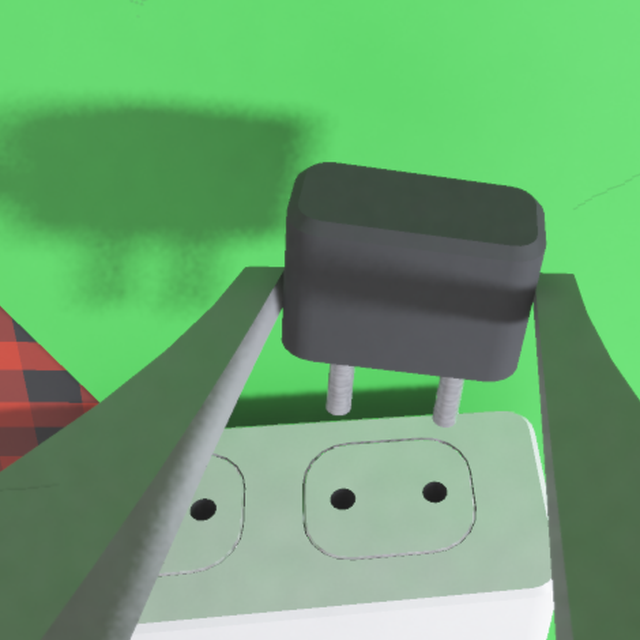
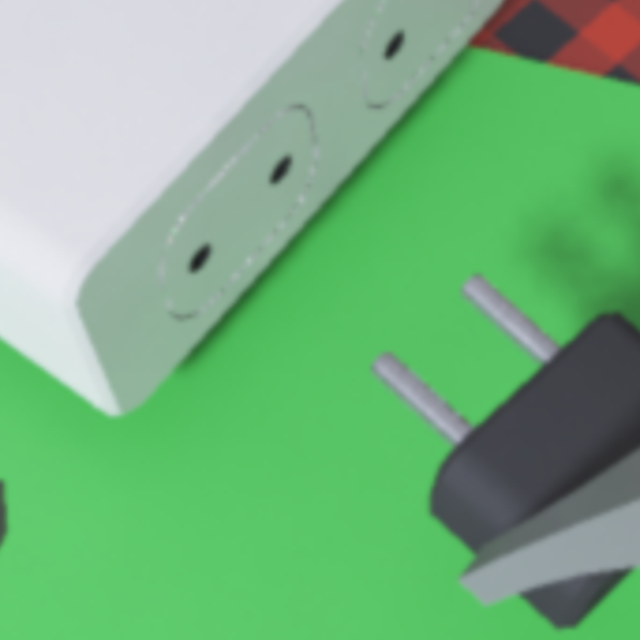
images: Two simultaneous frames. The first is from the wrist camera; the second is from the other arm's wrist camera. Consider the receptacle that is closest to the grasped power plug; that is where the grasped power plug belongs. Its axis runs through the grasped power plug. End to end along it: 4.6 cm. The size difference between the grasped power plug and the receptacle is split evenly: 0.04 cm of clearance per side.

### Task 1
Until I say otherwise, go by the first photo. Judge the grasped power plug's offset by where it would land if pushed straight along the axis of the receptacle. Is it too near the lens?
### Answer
Yes

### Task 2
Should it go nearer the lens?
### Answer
No

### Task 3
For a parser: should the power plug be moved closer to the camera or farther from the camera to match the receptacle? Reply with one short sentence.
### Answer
It should be moved farther from the camera.

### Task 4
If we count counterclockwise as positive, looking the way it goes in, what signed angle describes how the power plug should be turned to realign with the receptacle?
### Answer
9°

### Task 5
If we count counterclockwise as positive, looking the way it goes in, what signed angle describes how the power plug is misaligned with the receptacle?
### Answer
-9°

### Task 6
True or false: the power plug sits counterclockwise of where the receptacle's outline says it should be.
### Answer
False.

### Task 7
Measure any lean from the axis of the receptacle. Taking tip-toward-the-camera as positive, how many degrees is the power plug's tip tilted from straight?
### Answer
6 degrees

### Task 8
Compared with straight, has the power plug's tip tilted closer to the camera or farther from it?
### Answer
Closer to the camera.

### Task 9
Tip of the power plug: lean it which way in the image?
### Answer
Right

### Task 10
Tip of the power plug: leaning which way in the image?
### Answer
Left
